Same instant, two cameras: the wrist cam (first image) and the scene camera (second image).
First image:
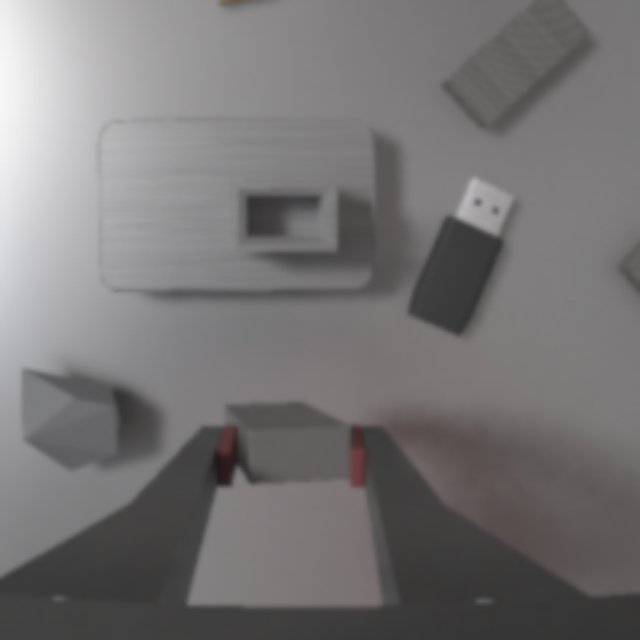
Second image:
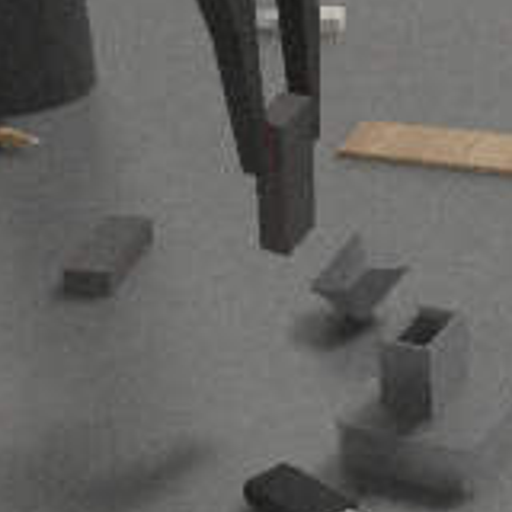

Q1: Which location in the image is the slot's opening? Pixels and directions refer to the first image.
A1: [284, 216]
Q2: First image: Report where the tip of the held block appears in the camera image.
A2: [264, 423]
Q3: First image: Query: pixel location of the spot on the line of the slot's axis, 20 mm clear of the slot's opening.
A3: [288, 215]
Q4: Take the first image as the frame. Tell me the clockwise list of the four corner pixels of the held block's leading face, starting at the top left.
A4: [224, 404], [302, 401], [303, 442], [225, 445]
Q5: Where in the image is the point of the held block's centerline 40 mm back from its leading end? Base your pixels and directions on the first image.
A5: [299, 454]
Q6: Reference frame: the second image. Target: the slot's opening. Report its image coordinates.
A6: [422, 325]
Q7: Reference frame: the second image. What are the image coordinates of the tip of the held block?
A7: [288, 237]
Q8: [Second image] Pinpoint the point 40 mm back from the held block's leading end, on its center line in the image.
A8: [282, 113]
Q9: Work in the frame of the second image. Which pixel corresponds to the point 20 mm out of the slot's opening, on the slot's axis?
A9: [418, 259]
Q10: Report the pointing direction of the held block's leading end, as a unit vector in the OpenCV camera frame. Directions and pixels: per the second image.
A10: [-0.02, 0.73, 0.69]
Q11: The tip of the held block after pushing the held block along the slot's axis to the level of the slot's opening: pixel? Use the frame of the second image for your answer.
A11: [293, 291]
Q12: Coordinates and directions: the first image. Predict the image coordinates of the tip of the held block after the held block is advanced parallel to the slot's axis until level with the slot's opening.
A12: [263, 405]
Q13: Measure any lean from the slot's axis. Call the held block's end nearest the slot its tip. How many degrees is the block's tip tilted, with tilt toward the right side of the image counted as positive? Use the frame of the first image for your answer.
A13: -7.6°
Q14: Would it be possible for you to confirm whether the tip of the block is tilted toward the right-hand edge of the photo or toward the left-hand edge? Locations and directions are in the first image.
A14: It is tilted toward the left-hand edge.
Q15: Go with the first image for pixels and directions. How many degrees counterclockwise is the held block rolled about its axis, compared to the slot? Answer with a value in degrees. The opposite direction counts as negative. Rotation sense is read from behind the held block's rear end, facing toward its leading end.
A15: 0.0
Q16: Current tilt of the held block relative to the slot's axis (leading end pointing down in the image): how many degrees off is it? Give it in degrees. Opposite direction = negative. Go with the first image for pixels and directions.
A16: 7.0
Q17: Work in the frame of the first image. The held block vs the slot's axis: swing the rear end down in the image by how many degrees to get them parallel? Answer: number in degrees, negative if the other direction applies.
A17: 7.0
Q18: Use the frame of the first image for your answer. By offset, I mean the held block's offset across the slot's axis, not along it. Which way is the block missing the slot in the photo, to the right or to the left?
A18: It's missing it to the left.
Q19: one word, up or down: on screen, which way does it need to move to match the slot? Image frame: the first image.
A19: up
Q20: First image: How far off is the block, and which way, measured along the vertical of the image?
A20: 42.6 mm toward the bottom
